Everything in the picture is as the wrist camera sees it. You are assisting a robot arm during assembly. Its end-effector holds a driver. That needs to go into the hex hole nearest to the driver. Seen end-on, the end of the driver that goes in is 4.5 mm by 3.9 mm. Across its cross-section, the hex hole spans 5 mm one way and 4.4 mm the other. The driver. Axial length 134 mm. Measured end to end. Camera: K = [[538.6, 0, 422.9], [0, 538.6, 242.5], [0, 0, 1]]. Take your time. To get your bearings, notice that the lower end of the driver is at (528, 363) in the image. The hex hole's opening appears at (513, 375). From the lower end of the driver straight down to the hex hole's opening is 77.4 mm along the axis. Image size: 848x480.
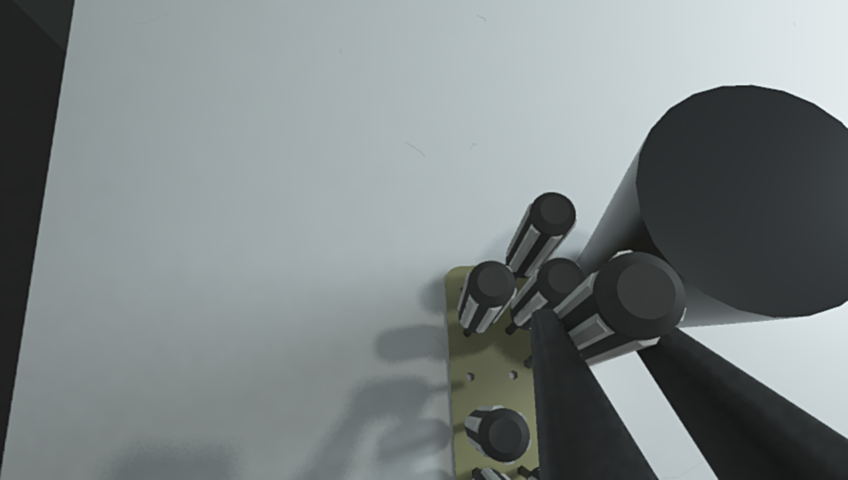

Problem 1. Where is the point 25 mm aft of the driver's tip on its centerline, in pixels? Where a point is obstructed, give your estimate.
(538, 357)
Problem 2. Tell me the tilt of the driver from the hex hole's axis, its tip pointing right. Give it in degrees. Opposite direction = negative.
+1
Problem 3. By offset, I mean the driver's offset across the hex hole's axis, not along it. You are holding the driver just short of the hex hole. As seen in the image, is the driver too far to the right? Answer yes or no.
No
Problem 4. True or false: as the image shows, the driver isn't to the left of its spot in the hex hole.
False
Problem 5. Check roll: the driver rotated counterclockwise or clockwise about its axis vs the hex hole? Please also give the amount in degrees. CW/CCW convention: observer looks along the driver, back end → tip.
Unclear from this view: somewhere between 6° clockwise and 24° counterclockwise. A closer look or another angle would help.
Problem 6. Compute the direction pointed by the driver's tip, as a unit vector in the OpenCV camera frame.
[0.03, 0.31, 0.95]
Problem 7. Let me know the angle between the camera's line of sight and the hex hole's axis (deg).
9
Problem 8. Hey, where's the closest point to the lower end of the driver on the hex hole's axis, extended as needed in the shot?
(541, 364)
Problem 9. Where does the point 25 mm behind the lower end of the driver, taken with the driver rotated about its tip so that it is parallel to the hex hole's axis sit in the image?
(540, 358)
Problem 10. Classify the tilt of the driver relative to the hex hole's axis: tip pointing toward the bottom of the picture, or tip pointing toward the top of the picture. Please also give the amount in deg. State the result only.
1° down
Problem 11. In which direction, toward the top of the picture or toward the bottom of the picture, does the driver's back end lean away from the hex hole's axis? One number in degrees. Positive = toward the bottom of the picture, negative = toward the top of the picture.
-1
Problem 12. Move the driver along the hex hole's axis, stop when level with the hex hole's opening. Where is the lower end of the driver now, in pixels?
(503, 374)
